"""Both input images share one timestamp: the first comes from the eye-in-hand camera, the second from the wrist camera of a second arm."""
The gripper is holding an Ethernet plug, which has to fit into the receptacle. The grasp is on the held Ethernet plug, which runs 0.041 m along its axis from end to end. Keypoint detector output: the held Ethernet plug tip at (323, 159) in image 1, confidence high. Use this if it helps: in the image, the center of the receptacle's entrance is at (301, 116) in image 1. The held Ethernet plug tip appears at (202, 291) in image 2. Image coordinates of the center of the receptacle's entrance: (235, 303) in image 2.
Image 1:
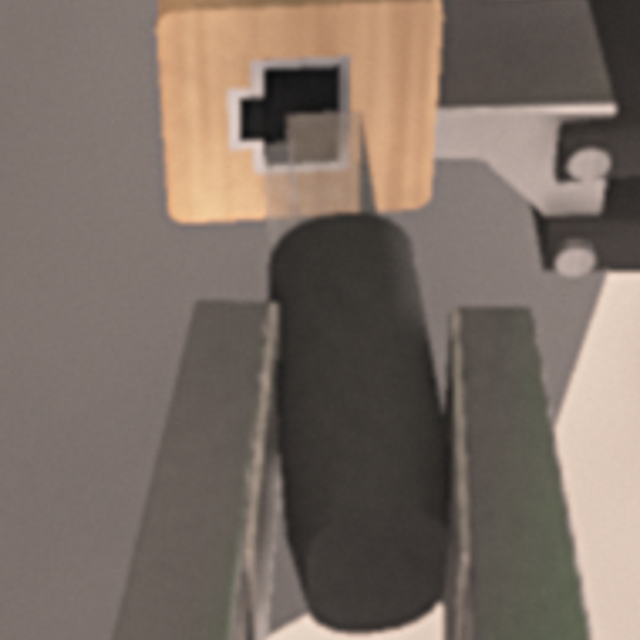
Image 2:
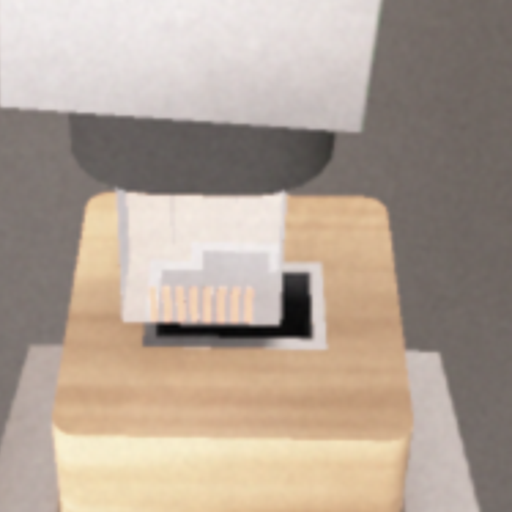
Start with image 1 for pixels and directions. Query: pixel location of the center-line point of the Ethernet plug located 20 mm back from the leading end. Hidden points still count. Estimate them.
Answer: (346, 332)
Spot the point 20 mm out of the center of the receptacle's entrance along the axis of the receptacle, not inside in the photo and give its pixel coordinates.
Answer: (316, 282)
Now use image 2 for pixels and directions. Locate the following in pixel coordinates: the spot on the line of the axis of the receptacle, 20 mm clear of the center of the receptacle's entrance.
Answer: (239, 101)
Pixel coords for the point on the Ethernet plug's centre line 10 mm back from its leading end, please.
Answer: (202, 194)
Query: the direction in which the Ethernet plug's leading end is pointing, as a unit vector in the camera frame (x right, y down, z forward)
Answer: [-0.02, 0.82, 0.57]
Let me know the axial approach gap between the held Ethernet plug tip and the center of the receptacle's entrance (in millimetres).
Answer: 3.2 mm
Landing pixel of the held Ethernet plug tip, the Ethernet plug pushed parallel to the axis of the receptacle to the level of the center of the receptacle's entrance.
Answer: (202, 321)
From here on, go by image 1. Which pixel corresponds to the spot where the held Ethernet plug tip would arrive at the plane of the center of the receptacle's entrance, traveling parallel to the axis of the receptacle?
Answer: (321, 135)
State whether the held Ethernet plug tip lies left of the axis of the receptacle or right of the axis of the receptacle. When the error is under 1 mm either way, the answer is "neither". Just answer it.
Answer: right
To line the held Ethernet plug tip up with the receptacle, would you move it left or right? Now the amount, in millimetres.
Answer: left, 1.7 mm
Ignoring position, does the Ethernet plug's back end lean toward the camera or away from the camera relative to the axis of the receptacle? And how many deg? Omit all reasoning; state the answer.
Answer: 0 degrees
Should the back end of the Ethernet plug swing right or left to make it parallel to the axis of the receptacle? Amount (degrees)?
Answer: left, 1 degree
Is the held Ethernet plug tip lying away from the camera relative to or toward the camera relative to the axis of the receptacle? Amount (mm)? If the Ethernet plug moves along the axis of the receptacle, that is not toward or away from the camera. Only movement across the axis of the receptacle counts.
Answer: away, 2.6 mm
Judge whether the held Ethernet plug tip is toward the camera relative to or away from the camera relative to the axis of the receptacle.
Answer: away
